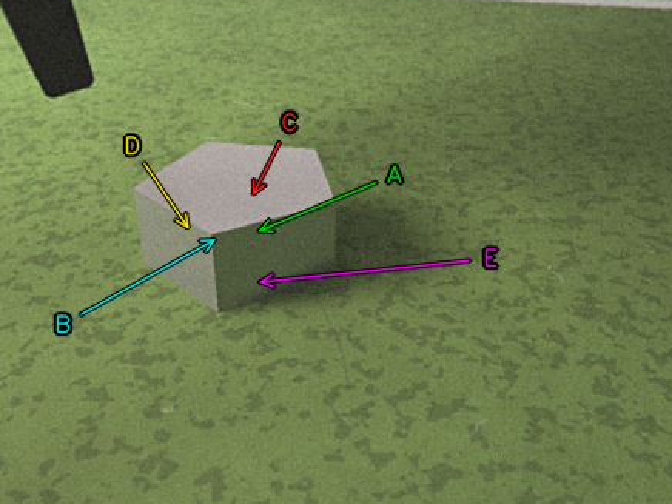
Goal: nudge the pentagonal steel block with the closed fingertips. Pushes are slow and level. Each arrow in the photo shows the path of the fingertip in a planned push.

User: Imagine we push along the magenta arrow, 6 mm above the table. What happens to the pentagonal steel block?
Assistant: It slides, and turns clockwise by about 10° (seen from above).
